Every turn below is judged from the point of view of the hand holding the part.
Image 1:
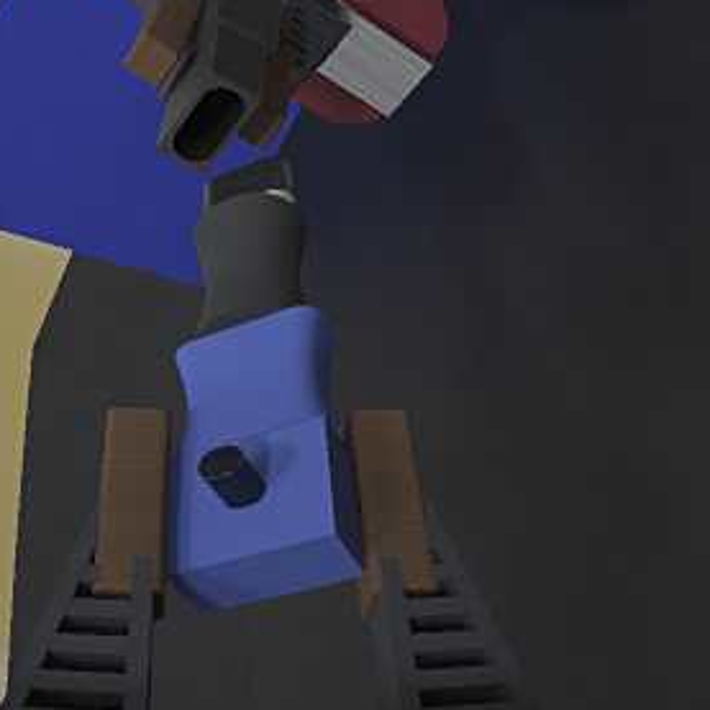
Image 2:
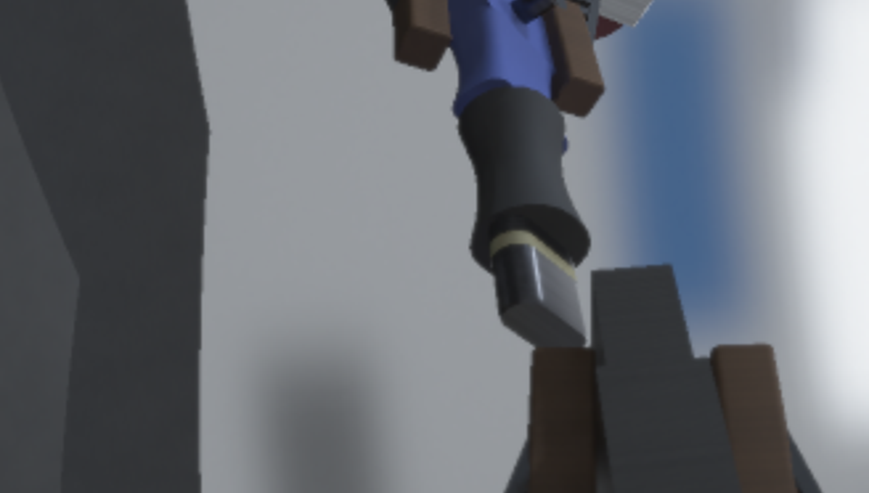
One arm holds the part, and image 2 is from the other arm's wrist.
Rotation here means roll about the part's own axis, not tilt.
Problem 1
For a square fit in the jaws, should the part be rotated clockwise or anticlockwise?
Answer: Clockwise

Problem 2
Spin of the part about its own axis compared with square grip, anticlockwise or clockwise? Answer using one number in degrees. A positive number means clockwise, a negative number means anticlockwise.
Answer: -27

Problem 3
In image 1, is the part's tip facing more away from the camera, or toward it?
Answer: Away
